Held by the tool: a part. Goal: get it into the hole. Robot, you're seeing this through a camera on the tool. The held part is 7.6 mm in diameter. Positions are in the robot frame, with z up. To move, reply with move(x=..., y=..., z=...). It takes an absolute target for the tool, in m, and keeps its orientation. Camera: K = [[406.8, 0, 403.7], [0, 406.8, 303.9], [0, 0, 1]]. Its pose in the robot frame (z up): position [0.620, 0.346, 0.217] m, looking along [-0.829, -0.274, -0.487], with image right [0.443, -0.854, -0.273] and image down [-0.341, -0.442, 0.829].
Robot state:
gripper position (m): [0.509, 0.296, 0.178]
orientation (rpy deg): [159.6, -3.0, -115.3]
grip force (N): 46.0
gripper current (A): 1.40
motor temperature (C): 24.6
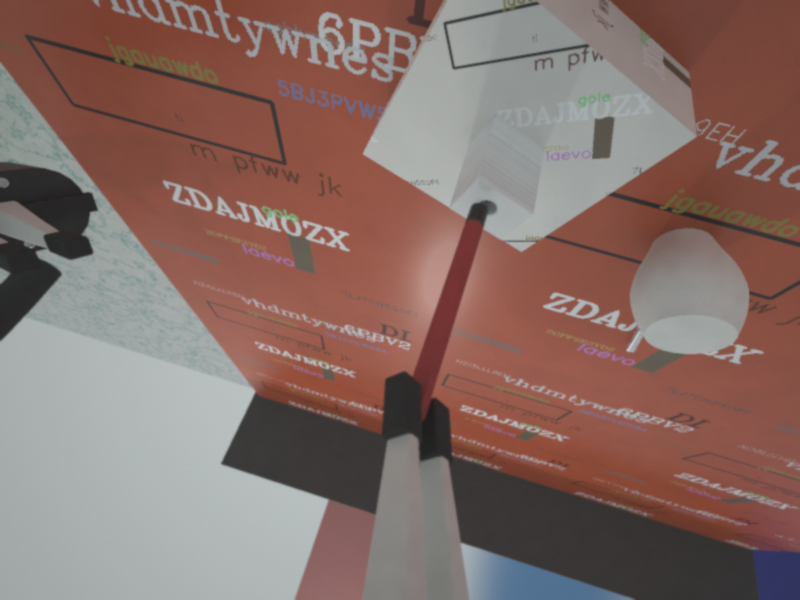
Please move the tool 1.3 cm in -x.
move(x=0.496, y=0.296, z=0.178)

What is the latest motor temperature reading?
24.6 C

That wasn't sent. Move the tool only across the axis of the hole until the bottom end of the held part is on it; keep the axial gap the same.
move(x=0.507, y=0.292, z=0.178)
